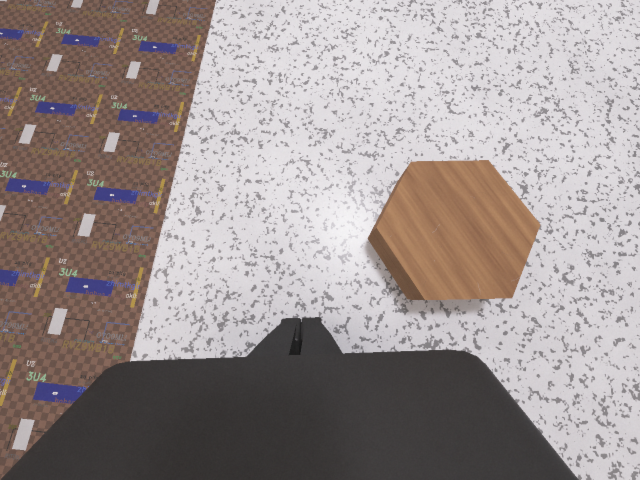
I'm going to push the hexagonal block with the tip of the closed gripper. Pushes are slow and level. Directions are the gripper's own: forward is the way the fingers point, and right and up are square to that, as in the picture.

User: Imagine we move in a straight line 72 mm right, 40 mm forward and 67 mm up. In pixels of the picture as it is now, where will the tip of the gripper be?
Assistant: (413, 191)

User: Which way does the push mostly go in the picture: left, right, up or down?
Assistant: up

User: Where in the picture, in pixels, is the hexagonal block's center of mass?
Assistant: (446, 232)

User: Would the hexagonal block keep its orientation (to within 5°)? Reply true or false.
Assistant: false

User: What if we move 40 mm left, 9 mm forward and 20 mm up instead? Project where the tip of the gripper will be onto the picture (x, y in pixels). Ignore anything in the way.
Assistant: (230, 289)

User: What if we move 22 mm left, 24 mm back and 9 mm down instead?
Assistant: (254, 375)

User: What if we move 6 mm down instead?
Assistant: (302, 335)

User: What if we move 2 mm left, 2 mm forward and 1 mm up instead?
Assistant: (298, 322)
